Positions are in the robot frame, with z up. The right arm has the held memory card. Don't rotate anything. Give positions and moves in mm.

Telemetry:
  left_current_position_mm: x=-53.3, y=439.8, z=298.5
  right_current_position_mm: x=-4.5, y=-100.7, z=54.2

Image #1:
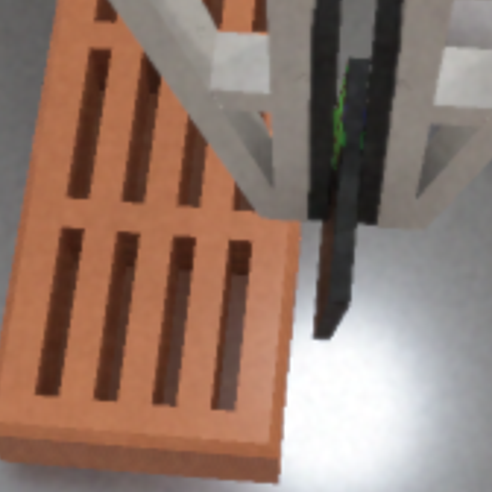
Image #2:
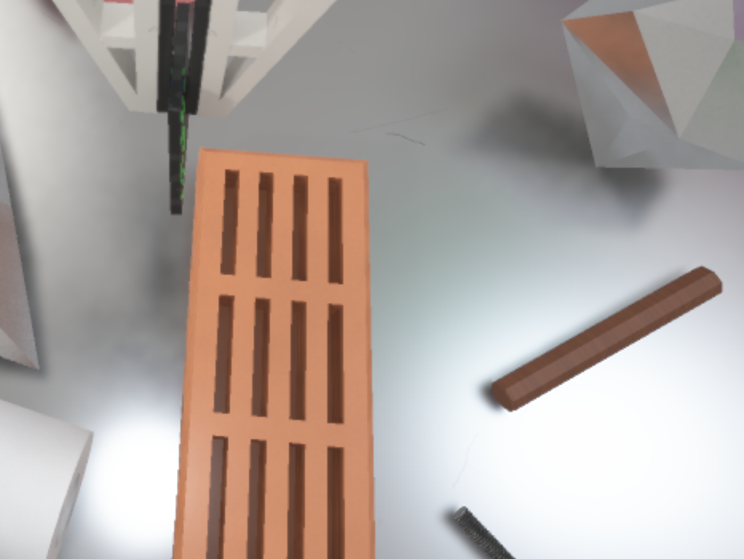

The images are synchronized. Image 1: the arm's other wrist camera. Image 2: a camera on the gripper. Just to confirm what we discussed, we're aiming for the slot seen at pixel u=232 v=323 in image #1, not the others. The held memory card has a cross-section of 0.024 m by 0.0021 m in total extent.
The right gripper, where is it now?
x=-4.5, y=-100.7, z=54.2

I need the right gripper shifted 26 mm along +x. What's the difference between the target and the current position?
x=26.0, y=0.0, z=0.0
